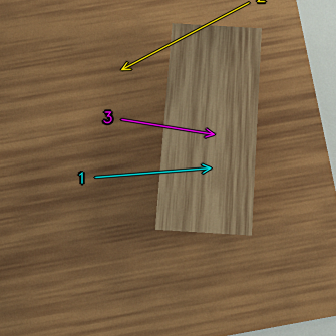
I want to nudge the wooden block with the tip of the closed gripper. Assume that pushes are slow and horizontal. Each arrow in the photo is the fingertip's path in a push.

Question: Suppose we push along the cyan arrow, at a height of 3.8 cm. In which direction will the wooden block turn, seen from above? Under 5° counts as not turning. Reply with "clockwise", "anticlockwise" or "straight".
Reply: anticlockwise
